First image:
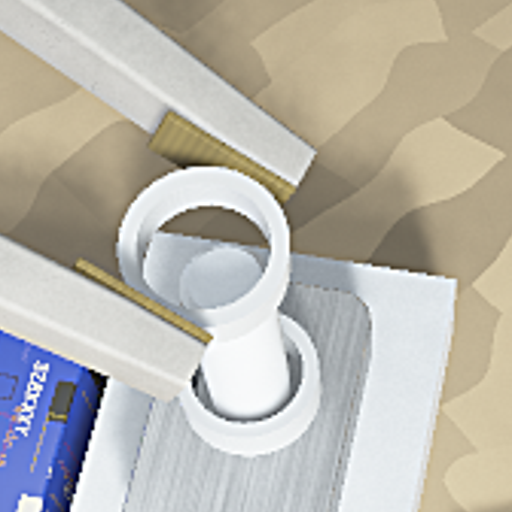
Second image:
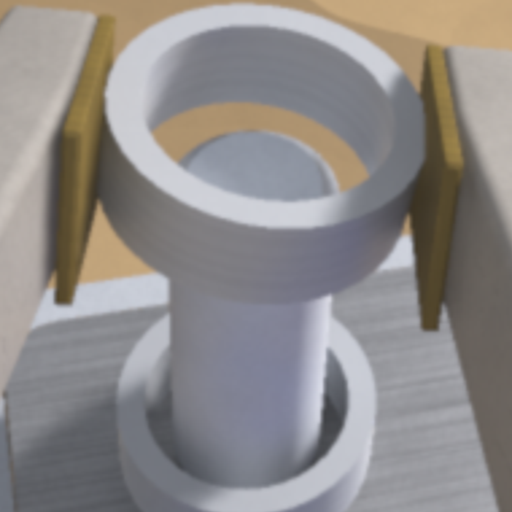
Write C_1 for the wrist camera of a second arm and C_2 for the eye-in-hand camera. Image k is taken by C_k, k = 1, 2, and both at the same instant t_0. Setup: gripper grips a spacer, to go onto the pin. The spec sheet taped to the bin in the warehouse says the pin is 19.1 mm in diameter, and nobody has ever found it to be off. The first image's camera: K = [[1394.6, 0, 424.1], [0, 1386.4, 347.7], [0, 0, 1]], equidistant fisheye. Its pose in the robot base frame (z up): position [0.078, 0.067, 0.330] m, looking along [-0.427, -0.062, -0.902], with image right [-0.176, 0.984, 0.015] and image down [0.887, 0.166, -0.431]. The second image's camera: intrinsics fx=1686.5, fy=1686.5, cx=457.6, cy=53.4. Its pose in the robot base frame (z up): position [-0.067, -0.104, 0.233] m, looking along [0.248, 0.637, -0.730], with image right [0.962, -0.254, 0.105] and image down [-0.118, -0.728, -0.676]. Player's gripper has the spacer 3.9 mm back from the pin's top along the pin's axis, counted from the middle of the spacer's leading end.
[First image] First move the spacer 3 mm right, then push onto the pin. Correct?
No. Tilt the spacer's top 10° away from the camera, pivoting on its lower end. Then make that move, and guide it straight on.

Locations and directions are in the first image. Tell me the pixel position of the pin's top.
(224, 280)

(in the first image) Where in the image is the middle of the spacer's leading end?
(207, 265)

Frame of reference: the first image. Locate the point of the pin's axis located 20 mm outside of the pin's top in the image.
(213, 229)

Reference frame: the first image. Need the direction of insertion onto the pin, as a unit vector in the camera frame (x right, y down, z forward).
[-0.02, 0.43, 0.90]

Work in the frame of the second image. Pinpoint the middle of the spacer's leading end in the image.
(254, 186)

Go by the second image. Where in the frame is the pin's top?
(253, 185)

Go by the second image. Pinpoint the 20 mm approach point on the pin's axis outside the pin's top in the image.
(256, 62)

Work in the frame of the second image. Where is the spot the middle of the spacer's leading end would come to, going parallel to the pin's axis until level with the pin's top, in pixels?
(253, 209)

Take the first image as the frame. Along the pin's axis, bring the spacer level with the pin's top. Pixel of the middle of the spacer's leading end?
(210, 275)
